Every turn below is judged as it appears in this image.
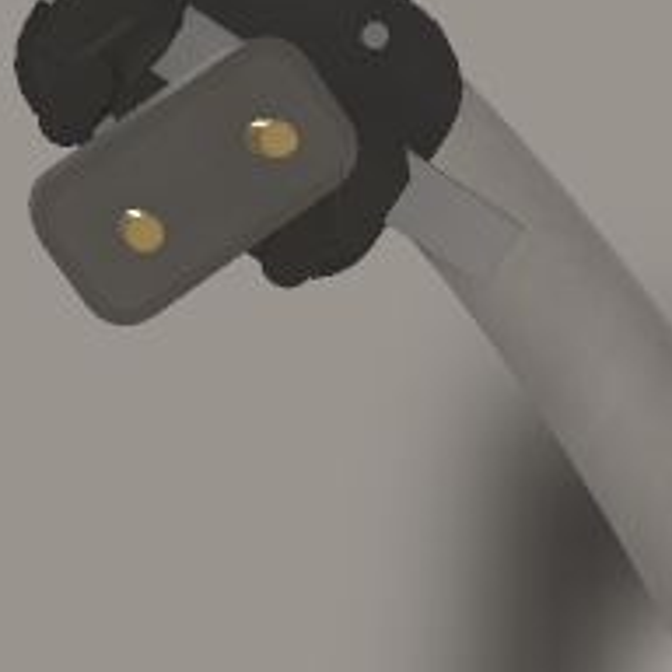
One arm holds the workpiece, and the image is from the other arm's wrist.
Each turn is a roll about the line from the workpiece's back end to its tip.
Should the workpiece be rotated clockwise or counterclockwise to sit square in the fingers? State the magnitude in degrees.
Counterclockwise, 22.2°
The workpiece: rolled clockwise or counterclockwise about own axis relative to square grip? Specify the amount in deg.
Clockwise, 22.2°
